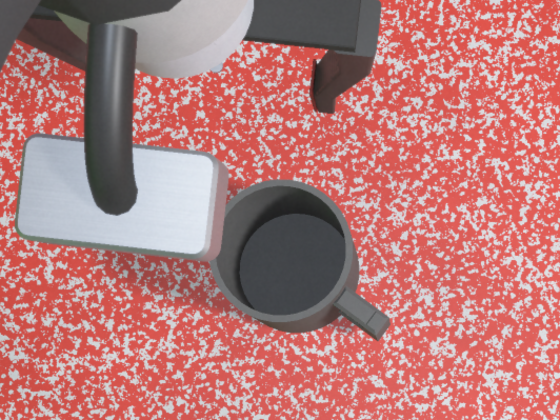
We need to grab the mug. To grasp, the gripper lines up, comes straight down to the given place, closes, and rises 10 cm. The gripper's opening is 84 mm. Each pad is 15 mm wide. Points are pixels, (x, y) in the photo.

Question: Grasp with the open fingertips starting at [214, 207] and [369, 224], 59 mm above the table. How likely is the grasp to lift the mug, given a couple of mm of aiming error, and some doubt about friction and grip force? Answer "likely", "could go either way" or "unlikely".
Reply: could go either way
